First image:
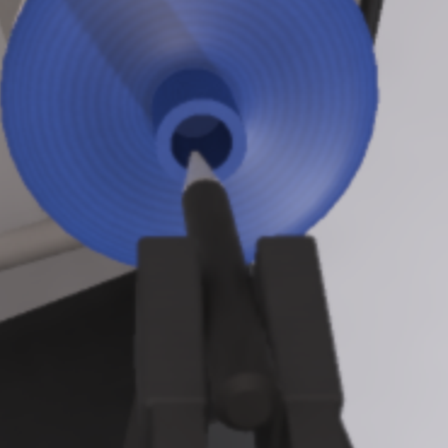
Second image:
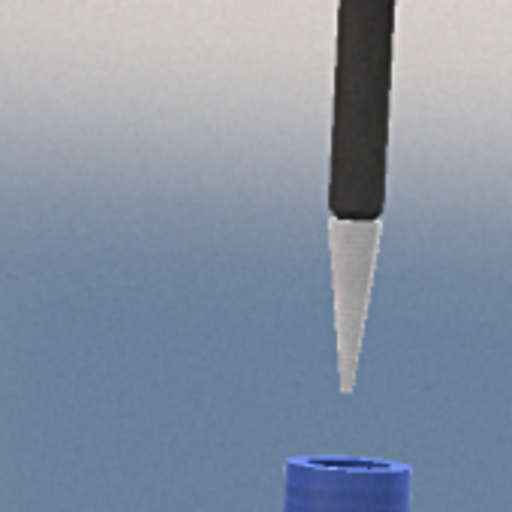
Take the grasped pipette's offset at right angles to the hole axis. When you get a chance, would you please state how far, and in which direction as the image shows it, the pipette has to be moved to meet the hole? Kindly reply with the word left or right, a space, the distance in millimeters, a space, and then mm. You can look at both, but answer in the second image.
right 0.6 mm

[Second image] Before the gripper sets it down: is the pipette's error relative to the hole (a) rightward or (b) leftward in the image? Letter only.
b

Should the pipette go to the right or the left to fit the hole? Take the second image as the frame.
It should go to the right.

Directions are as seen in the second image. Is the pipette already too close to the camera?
Yes

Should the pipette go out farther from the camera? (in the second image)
Yes
